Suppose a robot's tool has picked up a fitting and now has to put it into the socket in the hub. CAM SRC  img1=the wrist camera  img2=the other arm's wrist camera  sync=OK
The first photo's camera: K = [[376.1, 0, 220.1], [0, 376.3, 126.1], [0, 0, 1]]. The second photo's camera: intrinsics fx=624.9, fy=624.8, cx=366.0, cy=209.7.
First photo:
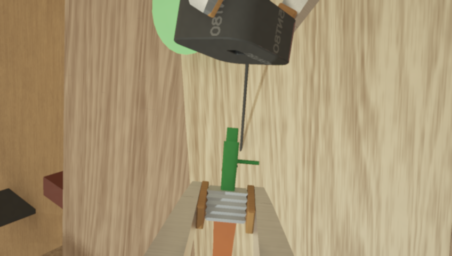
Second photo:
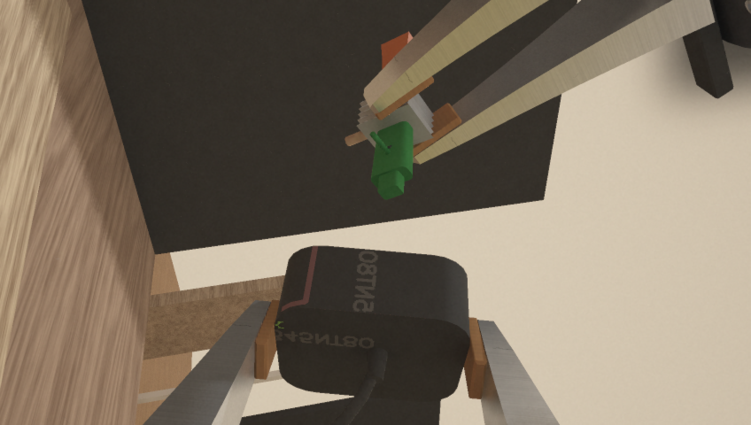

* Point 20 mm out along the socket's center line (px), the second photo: (387, 223)
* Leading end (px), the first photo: (232, 128)
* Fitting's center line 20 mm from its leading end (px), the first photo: (228, 184)
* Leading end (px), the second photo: (390, 192)
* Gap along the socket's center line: 27.0 mm
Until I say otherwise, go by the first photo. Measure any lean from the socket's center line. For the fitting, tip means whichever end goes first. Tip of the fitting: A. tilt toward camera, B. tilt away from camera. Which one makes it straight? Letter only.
A
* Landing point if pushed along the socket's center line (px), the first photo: (244, 52)
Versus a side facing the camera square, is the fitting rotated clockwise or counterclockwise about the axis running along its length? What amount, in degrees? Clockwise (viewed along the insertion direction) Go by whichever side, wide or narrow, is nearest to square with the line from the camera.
Unclear from this view: probably between 12.0° clockwise and 17.0° counterclockwise. I'd look again from closer, or from another side.
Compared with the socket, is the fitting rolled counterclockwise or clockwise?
Clockwise
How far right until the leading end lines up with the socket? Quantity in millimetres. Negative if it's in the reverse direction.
-3.0
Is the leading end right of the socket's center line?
Yes
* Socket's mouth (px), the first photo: (236, 52)
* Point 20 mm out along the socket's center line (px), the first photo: (227, 107)
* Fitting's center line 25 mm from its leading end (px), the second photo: (395, 122)
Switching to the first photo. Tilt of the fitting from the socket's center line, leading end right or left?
Left
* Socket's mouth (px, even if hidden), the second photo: (382, 290)
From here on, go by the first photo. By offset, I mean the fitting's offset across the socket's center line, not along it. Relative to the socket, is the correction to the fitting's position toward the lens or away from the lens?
Away from the lens
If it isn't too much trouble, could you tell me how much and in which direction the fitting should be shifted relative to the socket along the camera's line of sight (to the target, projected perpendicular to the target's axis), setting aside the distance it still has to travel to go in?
2.4 mm away from the camera
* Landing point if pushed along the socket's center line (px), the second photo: (384, 279)
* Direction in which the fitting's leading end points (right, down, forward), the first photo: [0.08, -1.00, 0.05]
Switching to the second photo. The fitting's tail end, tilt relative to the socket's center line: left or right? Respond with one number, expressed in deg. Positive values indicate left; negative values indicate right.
0.0
